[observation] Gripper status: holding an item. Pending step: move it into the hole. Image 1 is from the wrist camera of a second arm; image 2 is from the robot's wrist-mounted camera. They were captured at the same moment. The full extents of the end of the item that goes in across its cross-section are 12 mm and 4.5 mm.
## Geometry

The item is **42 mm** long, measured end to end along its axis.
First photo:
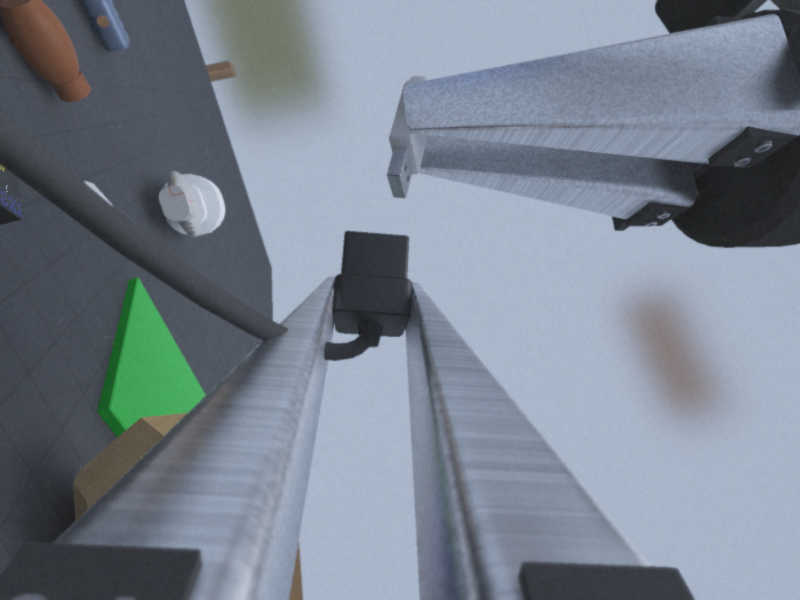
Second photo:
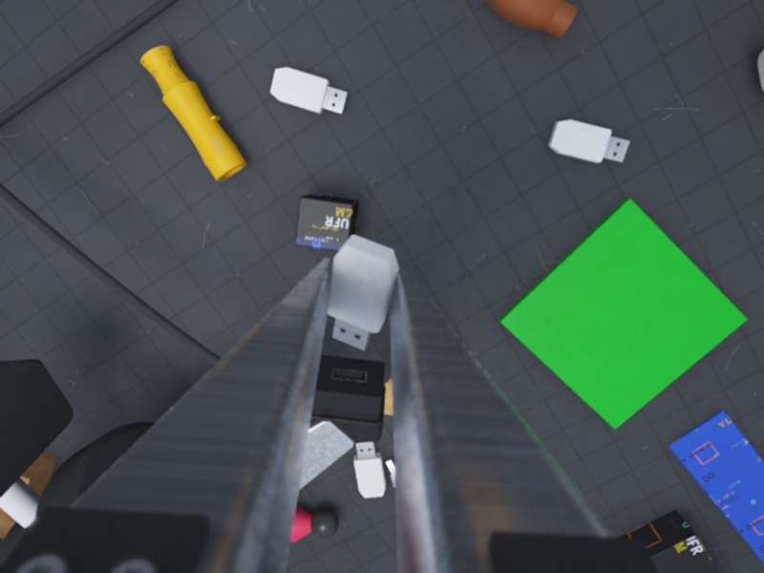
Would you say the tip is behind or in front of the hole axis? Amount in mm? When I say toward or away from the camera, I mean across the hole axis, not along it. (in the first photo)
0 mm
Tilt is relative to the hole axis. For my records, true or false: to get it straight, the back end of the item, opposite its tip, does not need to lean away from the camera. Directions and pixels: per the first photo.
True
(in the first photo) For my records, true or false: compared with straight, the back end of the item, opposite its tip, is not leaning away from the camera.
False
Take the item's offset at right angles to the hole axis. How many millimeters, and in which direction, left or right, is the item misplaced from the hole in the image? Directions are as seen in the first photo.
5 mm, right
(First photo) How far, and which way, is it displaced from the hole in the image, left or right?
5 mm right
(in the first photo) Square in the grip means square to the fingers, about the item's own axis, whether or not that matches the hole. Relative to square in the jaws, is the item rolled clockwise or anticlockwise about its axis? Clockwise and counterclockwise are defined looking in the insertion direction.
clockwise
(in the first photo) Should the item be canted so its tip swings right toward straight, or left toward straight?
Right
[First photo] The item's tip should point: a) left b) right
b
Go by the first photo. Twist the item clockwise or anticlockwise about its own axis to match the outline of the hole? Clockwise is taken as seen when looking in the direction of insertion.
anticlockwise
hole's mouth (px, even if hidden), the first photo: [375, 249]
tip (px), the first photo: [396, 187]
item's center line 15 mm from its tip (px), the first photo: [405, 150]
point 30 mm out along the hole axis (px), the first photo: [381, 164]
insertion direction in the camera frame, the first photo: [-0.05, 0.96, -0.28]
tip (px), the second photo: [350, 339]
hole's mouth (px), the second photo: [349, 375]
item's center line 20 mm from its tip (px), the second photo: [359, 299]
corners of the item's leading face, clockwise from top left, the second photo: [337, 328], [369, 341], [364, 351], [331, 337]
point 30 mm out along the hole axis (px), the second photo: [353, 311]
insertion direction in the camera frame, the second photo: [-0.09, 0.82, 0.57]
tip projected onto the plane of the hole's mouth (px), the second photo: [347, 385]
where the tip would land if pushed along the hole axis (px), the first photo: [392, 251]
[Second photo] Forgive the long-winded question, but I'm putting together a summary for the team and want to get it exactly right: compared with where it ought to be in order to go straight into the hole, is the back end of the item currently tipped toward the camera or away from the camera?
Toward
